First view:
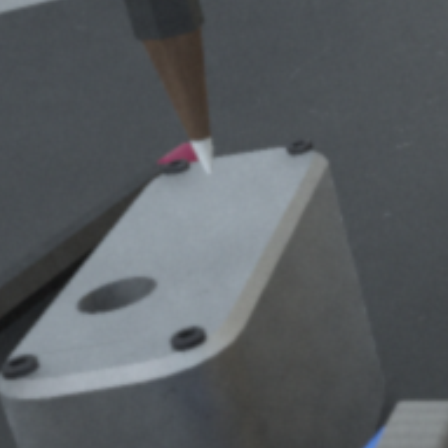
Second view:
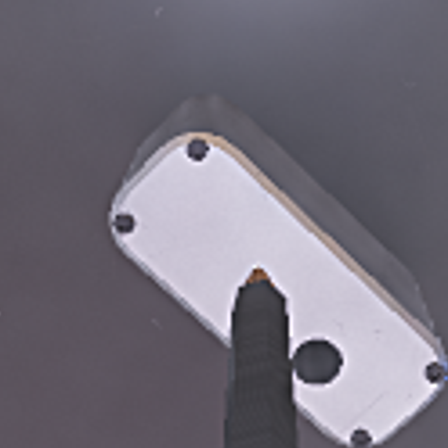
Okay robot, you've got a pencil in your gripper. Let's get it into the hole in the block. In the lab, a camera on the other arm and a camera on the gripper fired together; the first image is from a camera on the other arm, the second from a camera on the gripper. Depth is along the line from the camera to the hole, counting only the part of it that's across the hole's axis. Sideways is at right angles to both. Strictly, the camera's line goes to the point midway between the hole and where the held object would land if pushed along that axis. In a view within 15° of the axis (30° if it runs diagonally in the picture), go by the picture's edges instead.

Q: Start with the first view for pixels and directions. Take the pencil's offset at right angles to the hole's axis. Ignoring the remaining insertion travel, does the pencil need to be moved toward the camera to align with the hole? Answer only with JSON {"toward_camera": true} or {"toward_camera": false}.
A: {"toward_camera": true}
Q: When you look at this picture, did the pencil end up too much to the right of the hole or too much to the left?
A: right
